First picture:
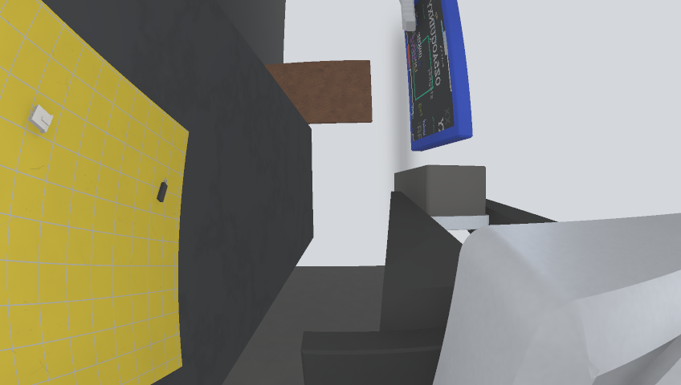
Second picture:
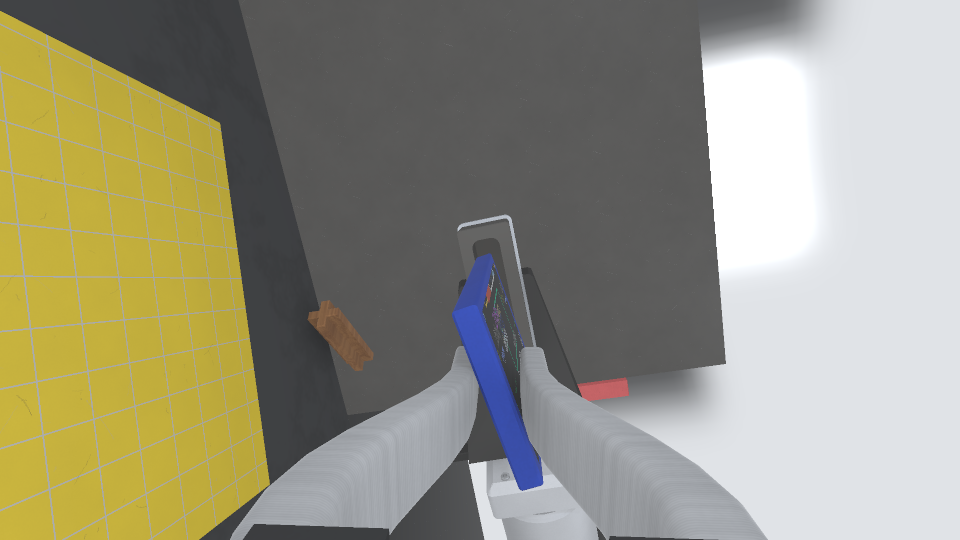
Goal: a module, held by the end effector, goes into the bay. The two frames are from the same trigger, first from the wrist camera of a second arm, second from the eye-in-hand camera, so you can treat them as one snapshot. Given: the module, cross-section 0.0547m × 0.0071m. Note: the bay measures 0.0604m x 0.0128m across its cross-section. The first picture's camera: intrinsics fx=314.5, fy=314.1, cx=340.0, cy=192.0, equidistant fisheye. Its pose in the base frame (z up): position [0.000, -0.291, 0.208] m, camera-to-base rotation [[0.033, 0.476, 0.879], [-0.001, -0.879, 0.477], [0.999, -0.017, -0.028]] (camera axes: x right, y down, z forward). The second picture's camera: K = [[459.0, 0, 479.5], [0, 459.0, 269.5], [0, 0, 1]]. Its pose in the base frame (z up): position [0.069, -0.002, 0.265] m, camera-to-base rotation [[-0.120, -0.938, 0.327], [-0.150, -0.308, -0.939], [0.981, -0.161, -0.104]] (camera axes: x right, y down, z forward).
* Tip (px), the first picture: (437, 145)
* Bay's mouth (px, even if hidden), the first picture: (431, 170)
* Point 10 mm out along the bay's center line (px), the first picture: (430, 149)
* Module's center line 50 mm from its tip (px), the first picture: (430, 49)
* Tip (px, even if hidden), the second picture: (504, 312)
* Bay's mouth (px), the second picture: (497, 301)
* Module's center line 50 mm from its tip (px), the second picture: (501, 353)
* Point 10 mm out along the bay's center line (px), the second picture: (497, 306)
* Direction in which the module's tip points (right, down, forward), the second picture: [0.07, -0.19, 0.98]
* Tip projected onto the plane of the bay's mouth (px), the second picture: (504, 305)
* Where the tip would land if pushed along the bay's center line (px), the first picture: (438, 170)
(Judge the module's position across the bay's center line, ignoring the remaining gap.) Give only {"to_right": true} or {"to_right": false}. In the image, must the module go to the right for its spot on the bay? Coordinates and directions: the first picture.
{"to_right": false}
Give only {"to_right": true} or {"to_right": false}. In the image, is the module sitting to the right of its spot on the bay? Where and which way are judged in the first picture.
{"to_right": true}
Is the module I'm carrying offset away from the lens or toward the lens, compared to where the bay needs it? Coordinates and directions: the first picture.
It's offset toward the lens.
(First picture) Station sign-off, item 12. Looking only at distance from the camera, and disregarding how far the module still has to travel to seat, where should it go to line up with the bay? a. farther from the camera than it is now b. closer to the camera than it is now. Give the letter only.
a
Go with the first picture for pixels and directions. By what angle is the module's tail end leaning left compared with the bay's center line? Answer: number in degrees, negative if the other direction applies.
+1
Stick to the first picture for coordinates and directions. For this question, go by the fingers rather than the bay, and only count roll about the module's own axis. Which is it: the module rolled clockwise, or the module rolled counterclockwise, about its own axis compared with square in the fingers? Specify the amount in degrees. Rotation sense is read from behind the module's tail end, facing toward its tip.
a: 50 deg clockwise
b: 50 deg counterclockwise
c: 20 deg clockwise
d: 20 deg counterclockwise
d
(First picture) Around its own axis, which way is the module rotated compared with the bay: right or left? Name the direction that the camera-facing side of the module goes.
Right
